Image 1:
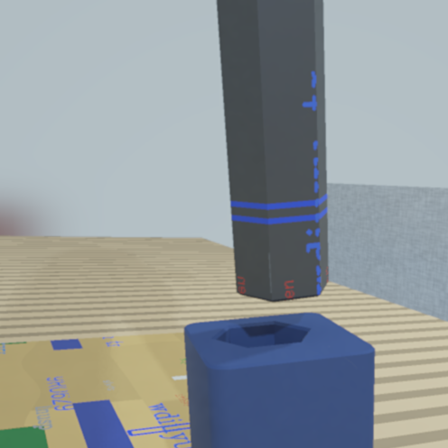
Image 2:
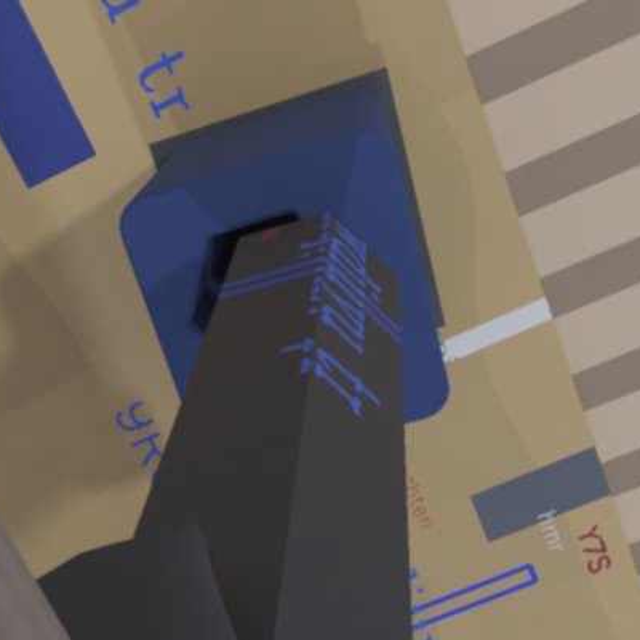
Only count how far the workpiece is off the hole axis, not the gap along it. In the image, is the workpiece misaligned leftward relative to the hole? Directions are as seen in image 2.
No
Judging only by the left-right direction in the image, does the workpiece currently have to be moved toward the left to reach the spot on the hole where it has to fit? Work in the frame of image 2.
Yes
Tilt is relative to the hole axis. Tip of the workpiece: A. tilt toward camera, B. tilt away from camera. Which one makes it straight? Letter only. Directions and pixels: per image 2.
B
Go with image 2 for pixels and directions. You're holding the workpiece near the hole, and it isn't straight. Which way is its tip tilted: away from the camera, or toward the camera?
toward
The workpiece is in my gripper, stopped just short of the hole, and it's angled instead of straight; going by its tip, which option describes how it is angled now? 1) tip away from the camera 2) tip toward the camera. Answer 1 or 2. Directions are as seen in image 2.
2
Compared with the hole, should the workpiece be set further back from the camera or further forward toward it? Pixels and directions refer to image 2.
Further back
